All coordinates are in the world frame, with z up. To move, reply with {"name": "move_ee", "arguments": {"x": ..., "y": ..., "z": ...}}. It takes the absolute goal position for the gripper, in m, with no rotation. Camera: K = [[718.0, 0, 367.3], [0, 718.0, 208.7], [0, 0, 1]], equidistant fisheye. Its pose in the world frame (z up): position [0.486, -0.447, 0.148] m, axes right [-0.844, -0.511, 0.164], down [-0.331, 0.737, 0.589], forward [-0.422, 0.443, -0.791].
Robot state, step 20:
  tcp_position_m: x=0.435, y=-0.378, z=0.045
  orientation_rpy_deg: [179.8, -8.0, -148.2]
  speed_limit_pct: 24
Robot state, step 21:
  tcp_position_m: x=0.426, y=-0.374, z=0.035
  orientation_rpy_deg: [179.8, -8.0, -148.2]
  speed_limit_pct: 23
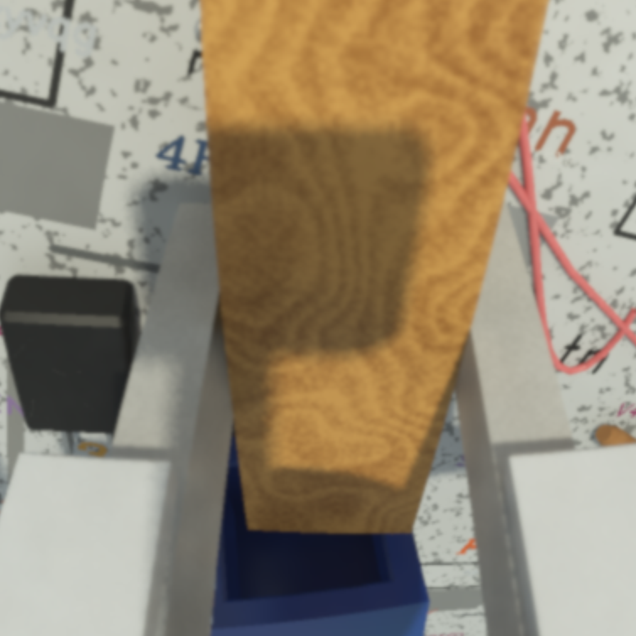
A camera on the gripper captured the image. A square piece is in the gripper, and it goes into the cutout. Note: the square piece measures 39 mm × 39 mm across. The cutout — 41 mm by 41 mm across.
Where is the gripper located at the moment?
x=0.426, y=-0.374, z=0.035
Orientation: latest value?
[179.8, -8.0, -148.2]
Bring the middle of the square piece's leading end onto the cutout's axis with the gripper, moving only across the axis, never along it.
{"name": "move_ee", "arguments": {"x": 0.434, "y": -0.369, "z": 0.042}}
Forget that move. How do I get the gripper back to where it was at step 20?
{"name": "move_ee", "arguments": {"x": 0.435, "y": -0.378, "z": 0.045}}
